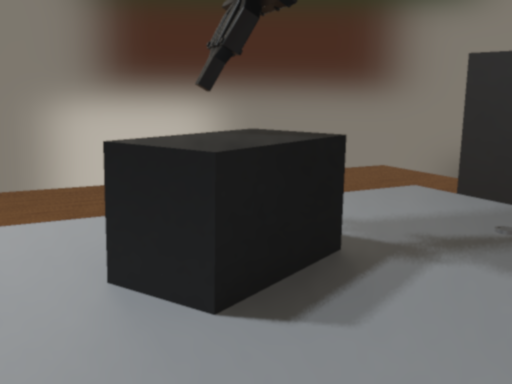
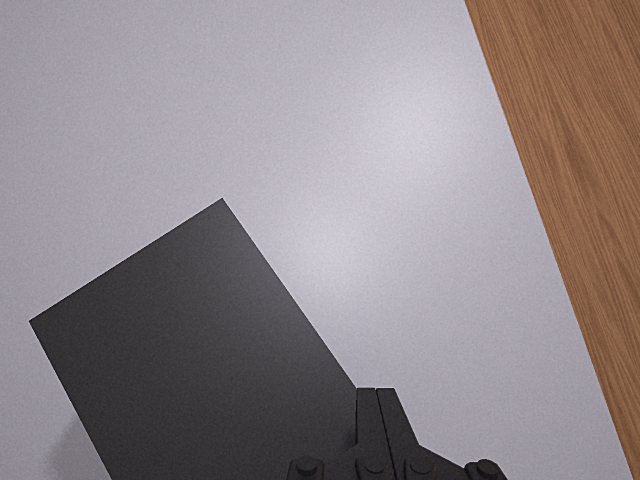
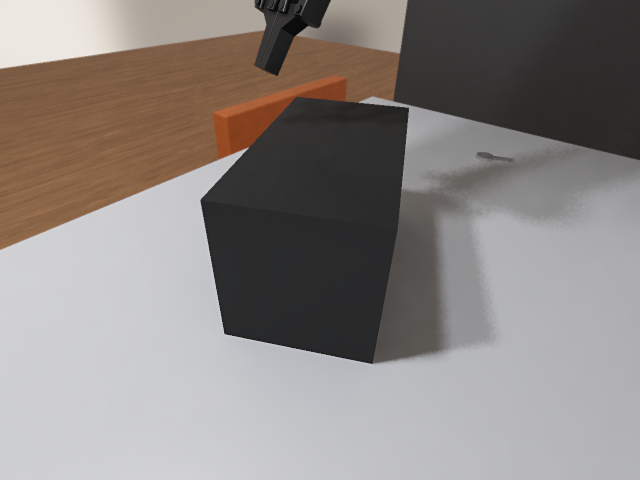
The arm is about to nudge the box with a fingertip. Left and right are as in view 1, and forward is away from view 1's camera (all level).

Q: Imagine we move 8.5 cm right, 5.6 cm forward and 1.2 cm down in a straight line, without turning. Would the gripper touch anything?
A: No
